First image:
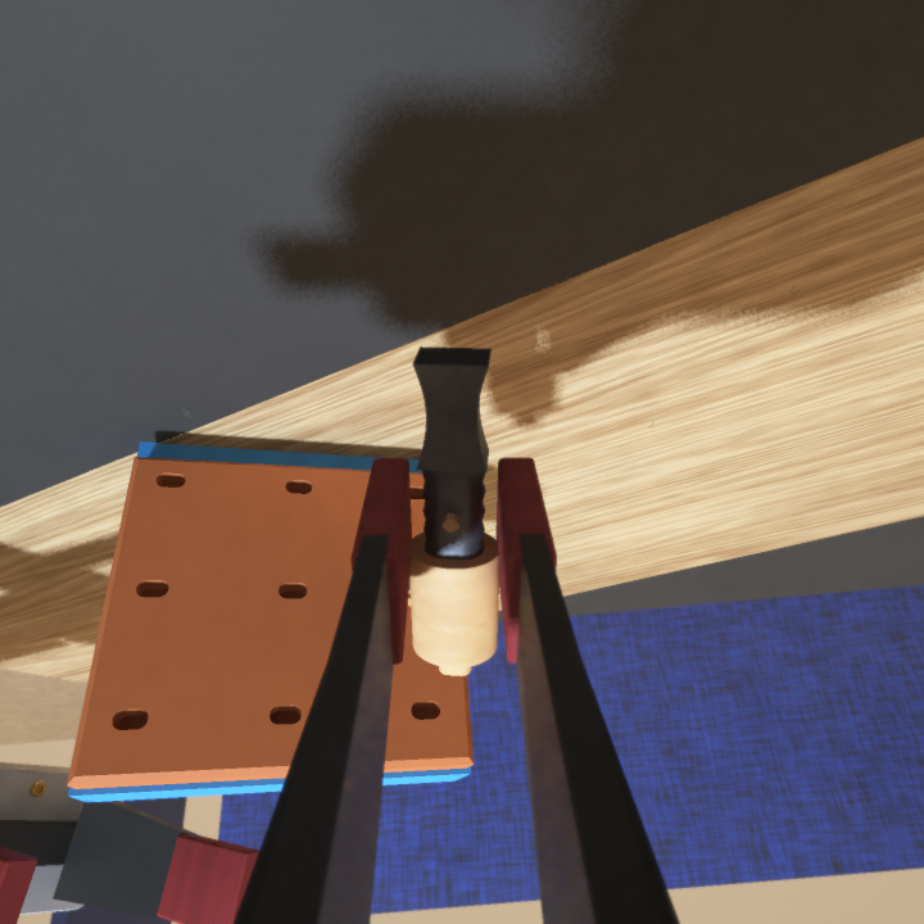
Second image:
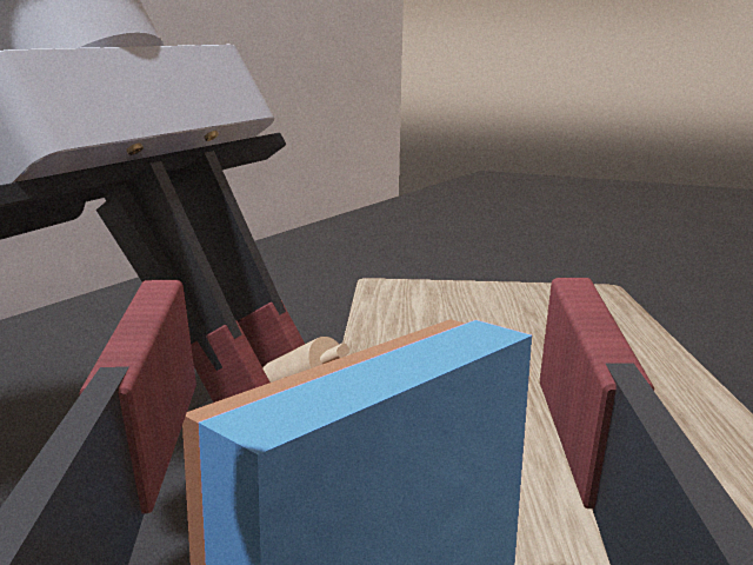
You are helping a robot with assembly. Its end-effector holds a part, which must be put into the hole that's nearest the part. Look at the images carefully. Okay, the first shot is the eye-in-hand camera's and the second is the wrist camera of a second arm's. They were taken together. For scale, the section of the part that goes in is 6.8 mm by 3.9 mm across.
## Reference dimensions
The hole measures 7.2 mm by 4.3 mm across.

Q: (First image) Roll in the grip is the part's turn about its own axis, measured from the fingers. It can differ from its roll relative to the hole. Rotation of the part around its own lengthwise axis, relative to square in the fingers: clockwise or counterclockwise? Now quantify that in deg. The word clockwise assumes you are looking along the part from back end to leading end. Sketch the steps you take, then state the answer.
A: Across its leading end, its midline runs from (438, 667) to (471, 669)
Square in the fingers, that would run from (438, 669) to (471, 668)
So it's rolled about 6° clockwise
Answer: clockwise, 6°
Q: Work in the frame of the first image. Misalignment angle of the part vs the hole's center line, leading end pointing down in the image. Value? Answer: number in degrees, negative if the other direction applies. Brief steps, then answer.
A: Leading end at (455, 668)
50 mm back along its center line: (453, 453)
If it were straight, that would be at (535, 584)
The difference has a component of 146.5 px up in the image
At about 5.64 px/mm, that's 146.5 / 5.64 = 26.0 mm
Its back end leans asin(26.0 / 50) = 31° that way, so its leading end points down in the image
Answer: 31
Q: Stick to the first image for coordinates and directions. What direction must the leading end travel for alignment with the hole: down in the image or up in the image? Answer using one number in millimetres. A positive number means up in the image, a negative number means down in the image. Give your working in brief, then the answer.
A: Leading end at (455, 668), hole at (425, 710)
Gap along the axis ≈ 30.2 mm
Pushed straight in, it lands at (426, 699)
Its miss has a component of 11.2 px up in the image
Scale that way ≈ 4.28 px/mm
Offset = 11.2 / 4.28 = 2.6 mm
Answer: -2.6
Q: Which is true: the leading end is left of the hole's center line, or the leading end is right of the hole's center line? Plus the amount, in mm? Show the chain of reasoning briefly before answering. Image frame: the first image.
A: Leading end at (455, 668), hole at (425, 710)
Gap along the axis ≈ 30.2 mm
Pushed straight in, it lands at (426, 699)
Its miss has a component of 0.2 px right
Scale that way ≈ 4.03 px/mm
Offset = 0.2 / 4.03 = 0.0 mm
Answer: 0.0 mm
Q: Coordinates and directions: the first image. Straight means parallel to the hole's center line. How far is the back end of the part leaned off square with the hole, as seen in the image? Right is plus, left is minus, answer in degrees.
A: -12°
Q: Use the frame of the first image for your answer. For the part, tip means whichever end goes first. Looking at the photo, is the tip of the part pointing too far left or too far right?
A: It's pointing too far right.
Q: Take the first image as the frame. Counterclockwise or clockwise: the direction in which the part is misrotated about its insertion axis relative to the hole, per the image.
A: clockwise
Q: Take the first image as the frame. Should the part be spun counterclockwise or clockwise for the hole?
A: Counterclockwise
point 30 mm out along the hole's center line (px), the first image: (454, 682)
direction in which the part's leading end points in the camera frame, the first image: [0.00, 0.89, 0.46]
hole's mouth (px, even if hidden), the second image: (418, 369)
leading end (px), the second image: (343, 350)
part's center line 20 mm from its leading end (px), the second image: (299, 371)
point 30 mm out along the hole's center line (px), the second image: (343, 343)
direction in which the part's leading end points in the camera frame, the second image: [0.73, -0.39, -0.56]
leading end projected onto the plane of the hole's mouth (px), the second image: (419, 377)
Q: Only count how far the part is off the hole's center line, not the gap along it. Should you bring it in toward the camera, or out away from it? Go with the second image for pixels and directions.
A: In toward the camera
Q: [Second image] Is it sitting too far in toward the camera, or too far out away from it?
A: Too far out away from it
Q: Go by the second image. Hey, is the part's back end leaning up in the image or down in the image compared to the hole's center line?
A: down
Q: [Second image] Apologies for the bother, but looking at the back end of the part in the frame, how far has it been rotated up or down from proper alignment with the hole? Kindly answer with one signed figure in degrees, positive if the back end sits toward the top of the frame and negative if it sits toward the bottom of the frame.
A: -33°
